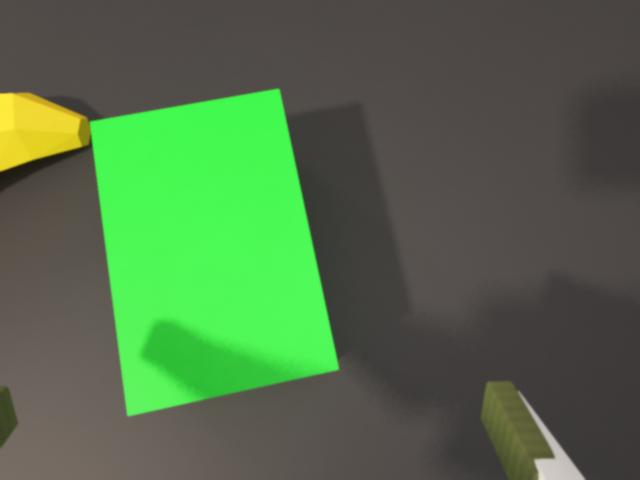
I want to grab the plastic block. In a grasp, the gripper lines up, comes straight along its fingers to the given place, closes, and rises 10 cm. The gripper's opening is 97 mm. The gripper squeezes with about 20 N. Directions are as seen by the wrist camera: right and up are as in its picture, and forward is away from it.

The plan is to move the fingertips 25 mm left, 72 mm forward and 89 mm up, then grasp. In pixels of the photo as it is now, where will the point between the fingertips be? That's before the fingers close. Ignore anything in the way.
(207, 81)

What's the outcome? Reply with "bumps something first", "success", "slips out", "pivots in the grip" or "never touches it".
slips out

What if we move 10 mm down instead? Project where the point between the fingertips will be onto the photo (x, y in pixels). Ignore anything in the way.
(252, 448)

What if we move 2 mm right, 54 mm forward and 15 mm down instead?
(280, 394)

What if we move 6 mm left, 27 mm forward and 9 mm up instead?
(244, 334)

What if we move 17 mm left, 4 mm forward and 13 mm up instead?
(177, 336)

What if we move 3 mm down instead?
(252, 418)

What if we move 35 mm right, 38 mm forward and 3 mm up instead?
(396, 348)

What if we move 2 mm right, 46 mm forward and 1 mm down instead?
(279, 358)
